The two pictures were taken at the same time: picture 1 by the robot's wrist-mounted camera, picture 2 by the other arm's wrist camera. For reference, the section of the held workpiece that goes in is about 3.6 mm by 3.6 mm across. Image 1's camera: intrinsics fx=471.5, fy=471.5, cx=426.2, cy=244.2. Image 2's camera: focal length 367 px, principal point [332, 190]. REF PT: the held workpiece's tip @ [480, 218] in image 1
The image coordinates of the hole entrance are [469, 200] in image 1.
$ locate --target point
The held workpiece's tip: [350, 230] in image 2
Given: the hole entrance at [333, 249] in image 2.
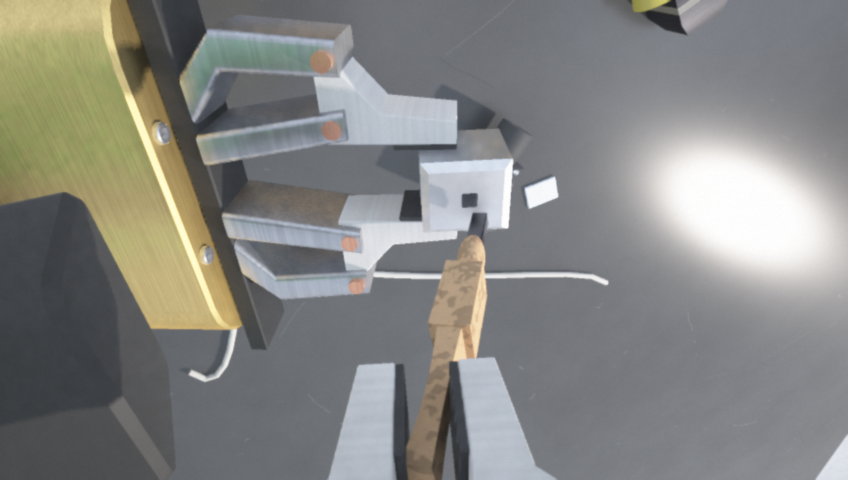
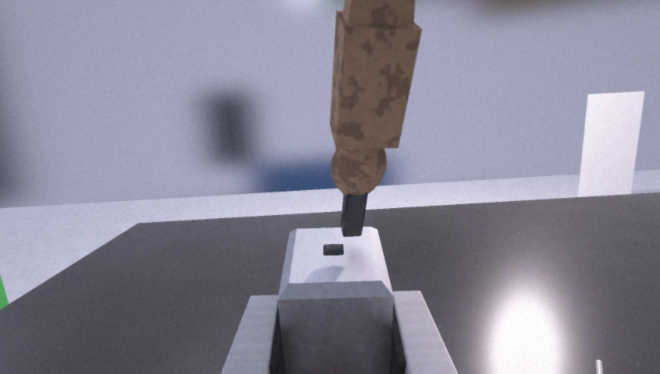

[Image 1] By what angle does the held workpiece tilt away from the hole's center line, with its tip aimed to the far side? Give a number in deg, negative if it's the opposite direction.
-1

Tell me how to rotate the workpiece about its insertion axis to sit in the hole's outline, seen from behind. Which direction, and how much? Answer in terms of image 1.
Clockwise, 7 degrees

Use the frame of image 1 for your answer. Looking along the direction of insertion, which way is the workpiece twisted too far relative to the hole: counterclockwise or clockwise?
counterclockwise

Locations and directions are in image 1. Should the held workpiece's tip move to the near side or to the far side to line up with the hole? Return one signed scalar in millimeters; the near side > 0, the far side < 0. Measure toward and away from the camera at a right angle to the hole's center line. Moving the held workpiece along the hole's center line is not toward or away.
3.8

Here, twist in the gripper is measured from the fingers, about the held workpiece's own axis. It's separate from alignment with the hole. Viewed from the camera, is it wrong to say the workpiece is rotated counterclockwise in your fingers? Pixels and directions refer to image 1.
No

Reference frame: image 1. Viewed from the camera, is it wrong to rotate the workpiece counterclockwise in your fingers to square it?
Yes

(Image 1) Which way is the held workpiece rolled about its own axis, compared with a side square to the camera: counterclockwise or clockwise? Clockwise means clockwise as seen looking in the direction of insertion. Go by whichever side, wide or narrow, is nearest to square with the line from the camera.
Counterclockwise

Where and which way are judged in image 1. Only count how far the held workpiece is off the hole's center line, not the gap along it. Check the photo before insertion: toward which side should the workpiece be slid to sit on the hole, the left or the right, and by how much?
The left, 1.4 mm

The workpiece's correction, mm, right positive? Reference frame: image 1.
-1.4 mm

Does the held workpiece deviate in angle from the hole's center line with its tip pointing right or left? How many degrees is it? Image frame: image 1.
Right, 16°

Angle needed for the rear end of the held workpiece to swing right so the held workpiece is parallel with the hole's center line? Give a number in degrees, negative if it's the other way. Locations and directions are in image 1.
16
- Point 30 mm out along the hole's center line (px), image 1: [488, 281]
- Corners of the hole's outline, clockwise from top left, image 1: [461, 193], [477, 192], [477, 207], [461, 208]
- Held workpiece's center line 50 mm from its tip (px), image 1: [437, 407]
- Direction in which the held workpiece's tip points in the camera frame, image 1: [0.22, -0.62, 0.75]
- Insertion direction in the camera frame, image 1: [-0.04, -0.57, 0.82]
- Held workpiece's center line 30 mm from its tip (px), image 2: [370, 76]
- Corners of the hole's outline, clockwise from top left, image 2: [323, 244], [343, 243], [344, 255], [322, 255]
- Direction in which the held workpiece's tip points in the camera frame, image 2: [-0.06, 0.77, 0.64]
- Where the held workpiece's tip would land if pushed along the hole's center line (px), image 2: [351, 242]
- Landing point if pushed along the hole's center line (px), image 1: [478, 212]
